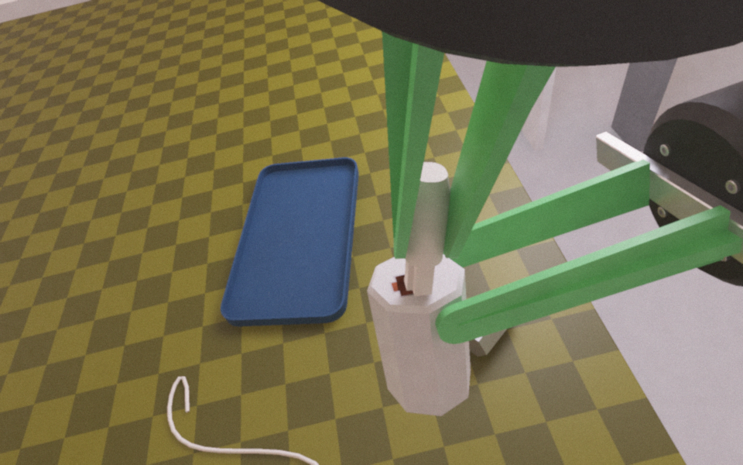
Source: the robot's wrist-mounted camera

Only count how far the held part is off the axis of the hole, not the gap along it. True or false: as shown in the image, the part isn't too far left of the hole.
True
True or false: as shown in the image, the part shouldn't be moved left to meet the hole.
False
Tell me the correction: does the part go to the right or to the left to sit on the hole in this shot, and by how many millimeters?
To the left, 4.8 millimeters
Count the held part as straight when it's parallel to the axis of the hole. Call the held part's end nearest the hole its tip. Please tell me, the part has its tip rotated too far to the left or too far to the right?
Too far to the left.
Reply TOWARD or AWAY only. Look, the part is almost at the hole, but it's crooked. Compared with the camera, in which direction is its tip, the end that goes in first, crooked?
AWAY
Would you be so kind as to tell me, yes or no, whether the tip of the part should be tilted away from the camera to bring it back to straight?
No
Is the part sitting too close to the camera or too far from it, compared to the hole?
Too close
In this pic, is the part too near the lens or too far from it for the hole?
Too near
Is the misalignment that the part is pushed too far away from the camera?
No
